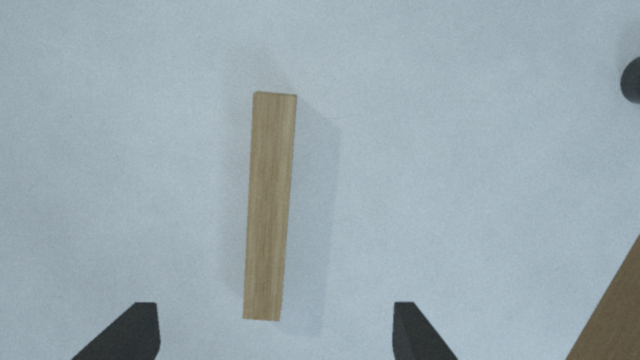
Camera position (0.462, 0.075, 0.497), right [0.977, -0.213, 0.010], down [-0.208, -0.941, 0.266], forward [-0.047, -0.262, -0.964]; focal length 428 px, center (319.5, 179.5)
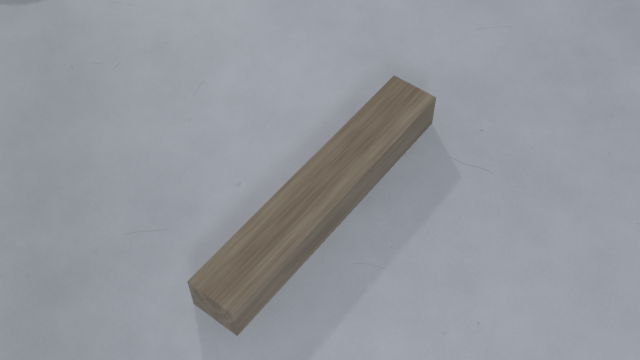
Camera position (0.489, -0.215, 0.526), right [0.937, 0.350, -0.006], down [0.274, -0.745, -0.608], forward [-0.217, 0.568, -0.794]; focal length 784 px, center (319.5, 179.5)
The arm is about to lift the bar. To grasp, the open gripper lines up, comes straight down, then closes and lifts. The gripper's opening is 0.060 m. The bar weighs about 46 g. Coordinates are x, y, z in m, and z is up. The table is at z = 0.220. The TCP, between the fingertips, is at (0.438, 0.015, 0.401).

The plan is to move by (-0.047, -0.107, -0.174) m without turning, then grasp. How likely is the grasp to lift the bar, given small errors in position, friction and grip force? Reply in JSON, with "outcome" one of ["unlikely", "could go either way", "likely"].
{"outcome": "unlikely"}

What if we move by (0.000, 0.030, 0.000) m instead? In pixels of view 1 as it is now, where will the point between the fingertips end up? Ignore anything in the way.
(245, 214)

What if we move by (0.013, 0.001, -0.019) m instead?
(322, 273)
